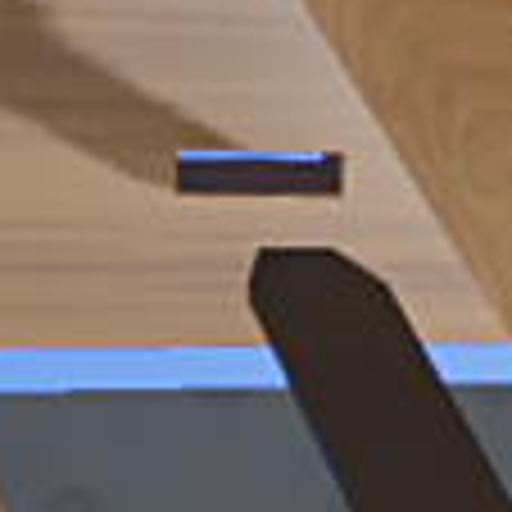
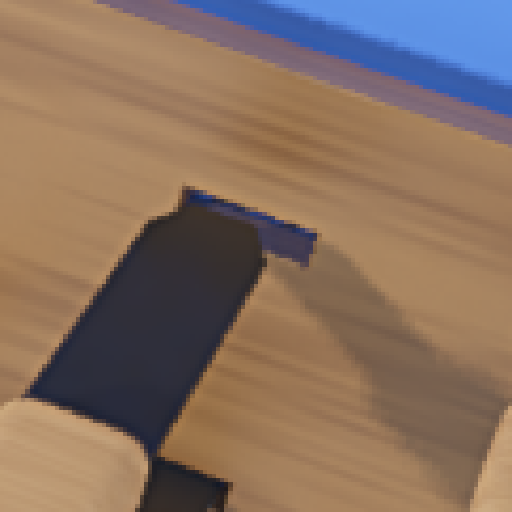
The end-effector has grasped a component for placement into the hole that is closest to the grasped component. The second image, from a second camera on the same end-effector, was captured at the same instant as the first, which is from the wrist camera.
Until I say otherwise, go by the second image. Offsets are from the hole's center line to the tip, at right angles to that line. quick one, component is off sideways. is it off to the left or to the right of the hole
to the left
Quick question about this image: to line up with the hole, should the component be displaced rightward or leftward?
It should be displaced rightward.
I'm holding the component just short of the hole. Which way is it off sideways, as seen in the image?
Left.
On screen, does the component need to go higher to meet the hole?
No
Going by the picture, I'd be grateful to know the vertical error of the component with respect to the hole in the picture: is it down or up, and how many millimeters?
Up, 4 mm
